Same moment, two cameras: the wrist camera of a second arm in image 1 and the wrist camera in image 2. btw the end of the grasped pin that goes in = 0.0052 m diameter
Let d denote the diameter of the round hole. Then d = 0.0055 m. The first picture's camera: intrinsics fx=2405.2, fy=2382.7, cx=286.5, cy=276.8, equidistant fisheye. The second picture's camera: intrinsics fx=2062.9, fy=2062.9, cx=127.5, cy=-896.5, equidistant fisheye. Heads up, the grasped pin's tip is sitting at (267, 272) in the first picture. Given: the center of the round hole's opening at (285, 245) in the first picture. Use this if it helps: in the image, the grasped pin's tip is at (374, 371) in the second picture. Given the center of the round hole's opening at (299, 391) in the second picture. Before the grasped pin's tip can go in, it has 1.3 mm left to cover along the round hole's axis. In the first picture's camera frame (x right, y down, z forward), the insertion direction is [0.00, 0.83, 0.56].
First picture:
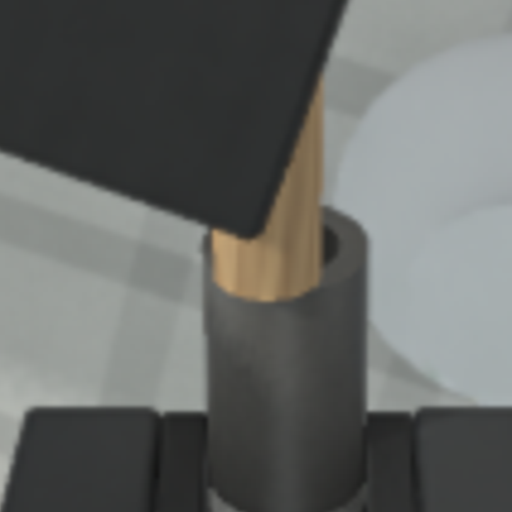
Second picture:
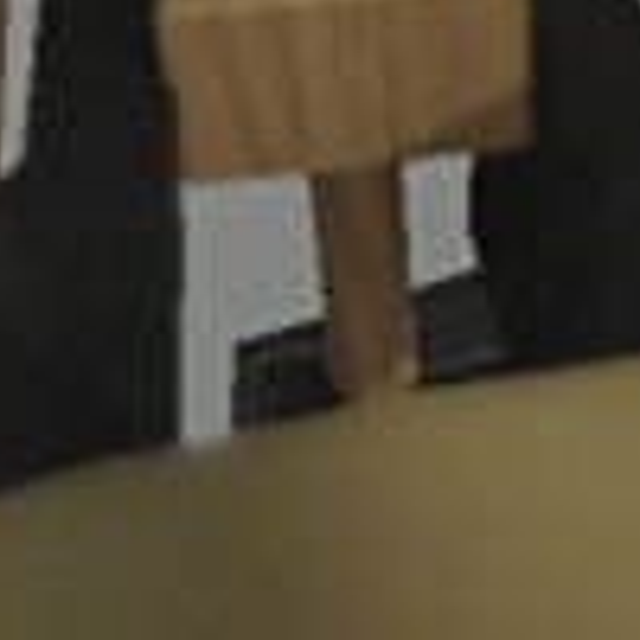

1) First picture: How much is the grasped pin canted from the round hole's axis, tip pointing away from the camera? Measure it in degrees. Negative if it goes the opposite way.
-4
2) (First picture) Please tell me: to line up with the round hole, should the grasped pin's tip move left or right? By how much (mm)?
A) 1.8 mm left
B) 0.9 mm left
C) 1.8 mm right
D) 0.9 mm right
D
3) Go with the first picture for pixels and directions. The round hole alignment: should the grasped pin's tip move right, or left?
right
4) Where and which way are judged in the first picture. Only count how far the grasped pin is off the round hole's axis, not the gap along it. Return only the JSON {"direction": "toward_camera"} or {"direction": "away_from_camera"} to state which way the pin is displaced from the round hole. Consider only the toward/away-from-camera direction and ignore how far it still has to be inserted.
{"direction": "toward_camera"}
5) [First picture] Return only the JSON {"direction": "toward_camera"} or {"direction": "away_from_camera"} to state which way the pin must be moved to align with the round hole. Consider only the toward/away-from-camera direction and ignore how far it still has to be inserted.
{"direction": "away_from_camera"}
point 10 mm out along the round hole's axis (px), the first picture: (284, 73)
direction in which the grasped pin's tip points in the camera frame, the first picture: [0.00, 0.86, 0.51]
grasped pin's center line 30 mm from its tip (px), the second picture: (341, 31)
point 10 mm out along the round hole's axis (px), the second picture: (297, 291)
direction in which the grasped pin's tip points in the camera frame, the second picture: [0.13, 0.95, 0.30]
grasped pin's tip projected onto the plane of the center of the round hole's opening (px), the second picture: (374, 384)
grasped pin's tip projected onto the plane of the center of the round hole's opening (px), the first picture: (268, 294)
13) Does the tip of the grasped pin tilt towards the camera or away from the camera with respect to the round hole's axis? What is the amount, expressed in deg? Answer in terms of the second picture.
away, 1°
